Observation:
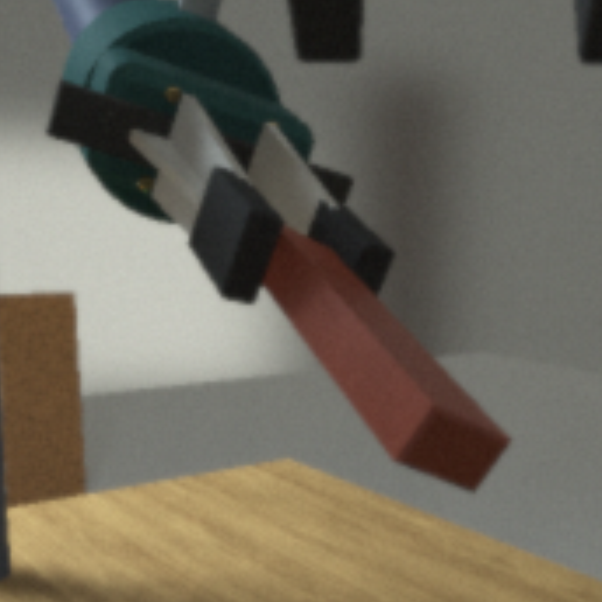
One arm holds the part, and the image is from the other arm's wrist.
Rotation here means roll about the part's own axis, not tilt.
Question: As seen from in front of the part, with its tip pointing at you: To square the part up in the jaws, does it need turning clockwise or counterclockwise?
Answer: counterclockwise
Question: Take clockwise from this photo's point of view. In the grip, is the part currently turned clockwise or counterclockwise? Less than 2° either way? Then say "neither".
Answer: clockwise
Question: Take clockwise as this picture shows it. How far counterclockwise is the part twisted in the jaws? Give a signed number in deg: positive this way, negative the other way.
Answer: -12
